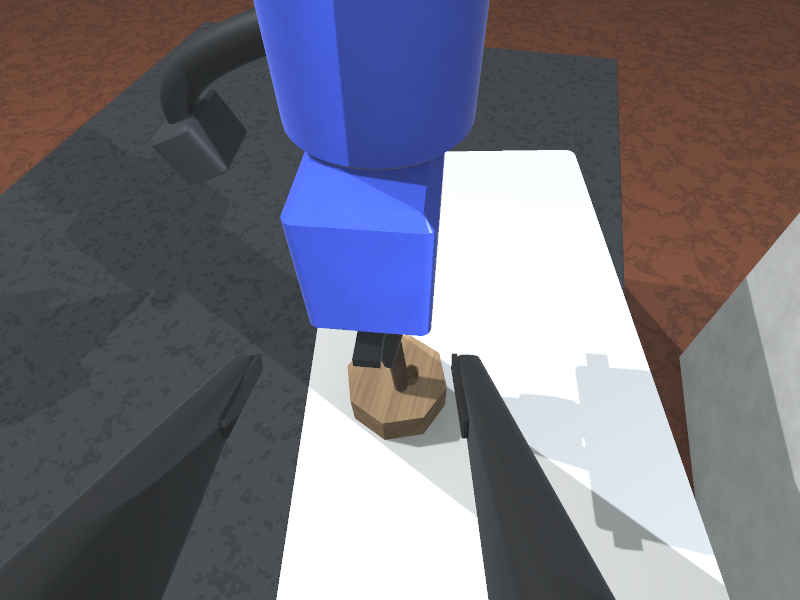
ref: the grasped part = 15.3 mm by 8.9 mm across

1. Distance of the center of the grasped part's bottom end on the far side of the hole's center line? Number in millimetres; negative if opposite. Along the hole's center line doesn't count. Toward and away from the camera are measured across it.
-6.4

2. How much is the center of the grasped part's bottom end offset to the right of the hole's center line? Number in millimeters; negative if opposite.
-6.9

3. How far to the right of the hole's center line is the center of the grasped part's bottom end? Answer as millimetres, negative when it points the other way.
-6.9

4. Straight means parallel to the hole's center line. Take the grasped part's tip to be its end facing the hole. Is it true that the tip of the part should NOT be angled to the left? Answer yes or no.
no

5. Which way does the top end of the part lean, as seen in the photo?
Left

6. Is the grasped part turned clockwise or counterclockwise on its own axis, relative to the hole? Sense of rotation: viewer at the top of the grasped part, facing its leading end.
counterclockwise

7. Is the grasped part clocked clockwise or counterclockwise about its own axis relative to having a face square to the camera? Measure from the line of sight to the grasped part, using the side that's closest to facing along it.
clockwise

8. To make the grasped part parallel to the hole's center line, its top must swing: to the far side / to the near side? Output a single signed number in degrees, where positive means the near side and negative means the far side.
2
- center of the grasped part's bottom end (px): [401, 381]
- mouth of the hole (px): [411, 374]
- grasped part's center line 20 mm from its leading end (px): [398, 366]
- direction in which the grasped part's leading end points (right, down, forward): [0.10, 0.63, 0.77]
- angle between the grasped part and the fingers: 6°
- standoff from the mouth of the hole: 2.1 mm
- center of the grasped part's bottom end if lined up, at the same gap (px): [411, 373]
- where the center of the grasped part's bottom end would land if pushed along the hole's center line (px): [401, 383]
